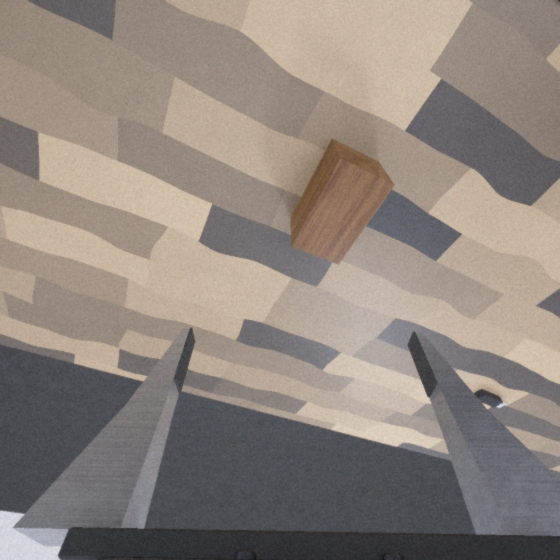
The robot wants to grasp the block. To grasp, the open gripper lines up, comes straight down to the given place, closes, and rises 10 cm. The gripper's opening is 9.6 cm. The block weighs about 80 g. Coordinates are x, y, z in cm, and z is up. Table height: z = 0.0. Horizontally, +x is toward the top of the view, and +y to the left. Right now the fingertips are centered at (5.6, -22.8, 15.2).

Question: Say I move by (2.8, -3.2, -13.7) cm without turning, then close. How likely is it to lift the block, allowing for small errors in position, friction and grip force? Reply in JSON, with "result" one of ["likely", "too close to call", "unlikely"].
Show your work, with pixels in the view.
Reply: Open fingertips: (273, 165) and (405, 167)
Their height above the table: 1.5 cm
Way in: clear.
The fingers overlap it by 3.0 cm from their tips.
Width at the pads: 4.4 cm
Once gripped, the pads press on it about 10° from head-on.
Weight: about 80 g
Center of mass: (335, 203), 2.9 cm horizontally from the middle of where it's gripped
The pads can hold that.
Answer: {"result": "likely"}

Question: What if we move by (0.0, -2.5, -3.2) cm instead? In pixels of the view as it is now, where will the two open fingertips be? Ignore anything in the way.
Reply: (255, 288) and (438, 291)

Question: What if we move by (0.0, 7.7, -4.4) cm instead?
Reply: (73, 272) and (246, 275)

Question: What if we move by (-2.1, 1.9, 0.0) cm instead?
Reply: (162, 362) and (360, 365)

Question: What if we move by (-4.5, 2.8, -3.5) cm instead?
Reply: (172, 340) and (328, 342)
